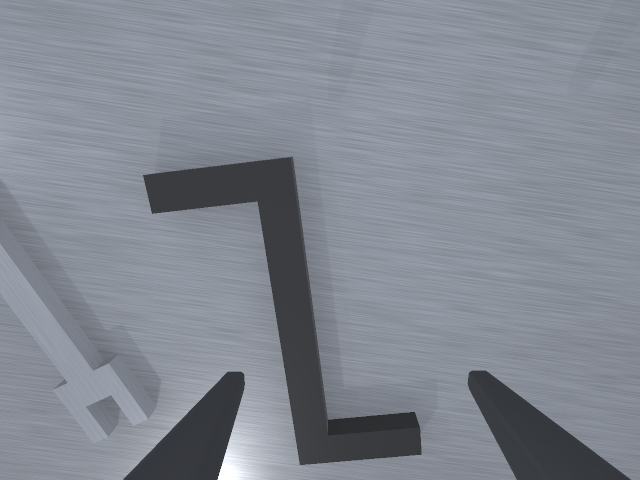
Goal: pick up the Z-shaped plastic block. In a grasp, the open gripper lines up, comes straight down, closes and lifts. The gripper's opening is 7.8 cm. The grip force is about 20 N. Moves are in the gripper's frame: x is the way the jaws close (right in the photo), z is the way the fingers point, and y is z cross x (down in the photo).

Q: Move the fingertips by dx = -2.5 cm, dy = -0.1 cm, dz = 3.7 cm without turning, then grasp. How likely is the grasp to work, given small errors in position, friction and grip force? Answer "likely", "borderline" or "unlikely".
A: borderline

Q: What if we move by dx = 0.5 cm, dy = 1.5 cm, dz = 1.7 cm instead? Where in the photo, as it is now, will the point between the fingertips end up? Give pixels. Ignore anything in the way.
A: (363, 385)

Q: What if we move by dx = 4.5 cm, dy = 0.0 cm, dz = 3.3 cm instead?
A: (454, 332)
